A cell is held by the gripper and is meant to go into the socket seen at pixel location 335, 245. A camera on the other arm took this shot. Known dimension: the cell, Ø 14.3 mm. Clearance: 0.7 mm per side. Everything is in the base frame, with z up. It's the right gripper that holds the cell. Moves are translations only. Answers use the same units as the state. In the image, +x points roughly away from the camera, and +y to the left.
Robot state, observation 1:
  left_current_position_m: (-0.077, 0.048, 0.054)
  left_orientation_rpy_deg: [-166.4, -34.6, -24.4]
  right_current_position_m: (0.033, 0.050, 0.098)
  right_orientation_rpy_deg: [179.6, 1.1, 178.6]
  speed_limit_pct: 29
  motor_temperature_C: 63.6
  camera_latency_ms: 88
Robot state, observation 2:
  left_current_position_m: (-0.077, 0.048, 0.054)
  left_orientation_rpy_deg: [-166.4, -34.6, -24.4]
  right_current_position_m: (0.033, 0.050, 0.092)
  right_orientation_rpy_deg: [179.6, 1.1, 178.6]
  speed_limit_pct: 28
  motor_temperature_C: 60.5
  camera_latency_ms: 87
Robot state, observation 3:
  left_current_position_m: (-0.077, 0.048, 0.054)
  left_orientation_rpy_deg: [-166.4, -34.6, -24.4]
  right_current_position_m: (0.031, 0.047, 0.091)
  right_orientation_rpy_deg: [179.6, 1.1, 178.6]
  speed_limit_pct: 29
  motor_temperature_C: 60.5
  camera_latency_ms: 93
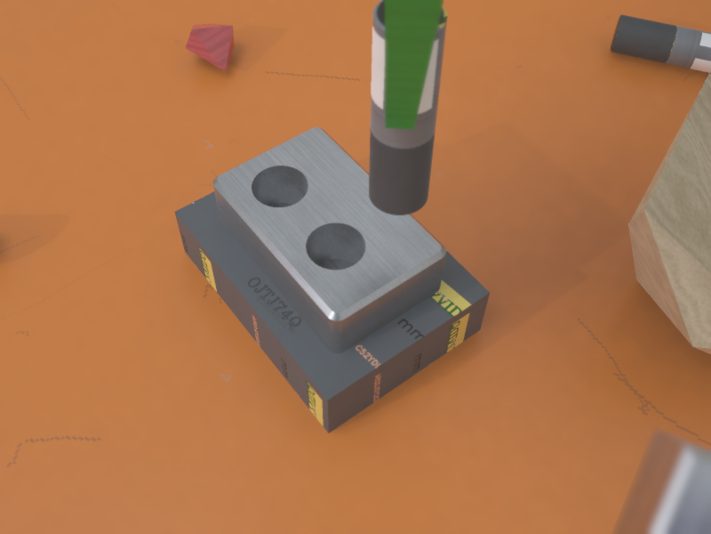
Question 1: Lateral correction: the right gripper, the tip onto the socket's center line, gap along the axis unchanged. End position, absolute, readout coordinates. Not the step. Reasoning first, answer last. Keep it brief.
Now at (0.031, 0.047, 0.091)
Move by (0.001, 0.015, 0.000)
x: 0.031 + 0.001 = 0.032
y: 0.047 + 0.015 = 0.062
z: 0.091 + 0.000 = 0.091
Answer: (0.032, 0.062, 0.091)
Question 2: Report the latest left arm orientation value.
[-166.4, -34.6, -24.4]
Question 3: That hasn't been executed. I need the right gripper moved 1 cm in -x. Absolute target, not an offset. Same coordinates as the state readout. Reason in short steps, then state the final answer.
Now at (0.031, 0.047, 0.091)
Move by (-0.010, 0.000, 0.000)
x: 0.031 - 0.010 = 0.021
y: 0.047 + 0.000 = 0.047
z: 0.091 + 0.000 = 0.091
Answer: (0.021, 0.047, 0.091)
